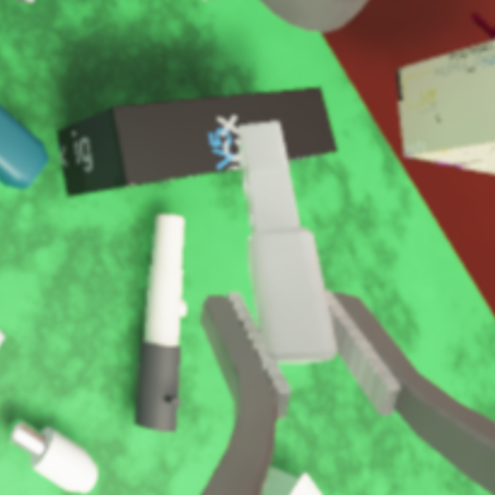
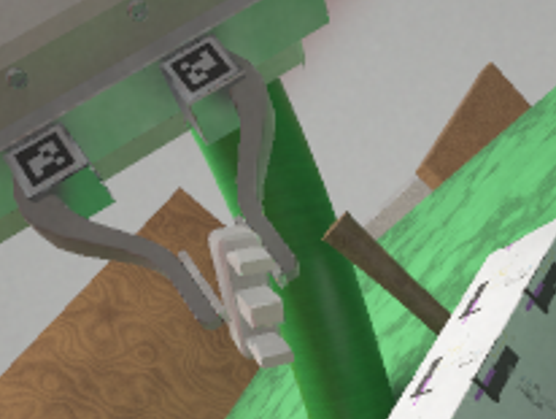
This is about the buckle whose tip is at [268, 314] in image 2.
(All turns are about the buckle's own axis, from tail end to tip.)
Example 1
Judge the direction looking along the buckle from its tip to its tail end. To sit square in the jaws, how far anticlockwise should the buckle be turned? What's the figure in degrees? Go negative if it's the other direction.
21
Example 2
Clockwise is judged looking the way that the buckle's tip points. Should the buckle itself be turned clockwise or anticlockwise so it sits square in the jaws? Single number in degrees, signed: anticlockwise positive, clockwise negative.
-21
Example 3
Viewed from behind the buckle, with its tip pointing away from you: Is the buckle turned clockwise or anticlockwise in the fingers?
Anticlockwise
